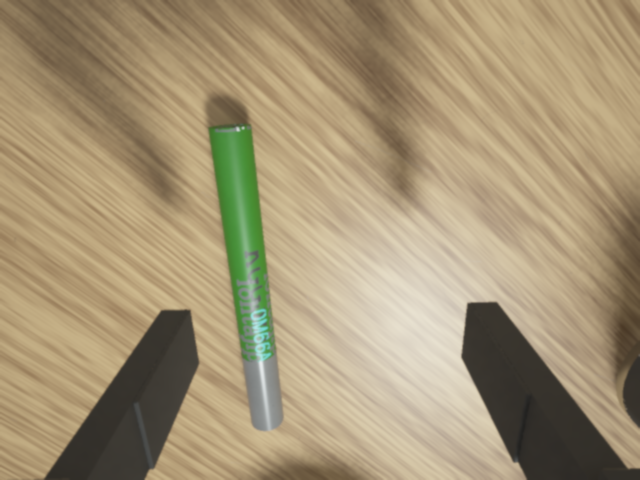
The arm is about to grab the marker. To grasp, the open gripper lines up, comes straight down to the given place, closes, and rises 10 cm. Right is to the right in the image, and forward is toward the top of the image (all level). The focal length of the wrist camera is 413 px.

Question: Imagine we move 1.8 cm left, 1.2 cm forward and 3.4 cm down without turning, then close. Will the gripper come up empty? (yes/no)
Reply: yes

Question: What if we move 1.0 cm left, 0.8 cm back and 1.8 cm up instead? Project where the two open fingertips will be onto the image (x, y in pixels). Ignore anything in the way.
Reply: (147, 396) and (447, 389)

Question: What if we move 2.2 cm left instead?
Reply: (126, 336) and (393, 330)
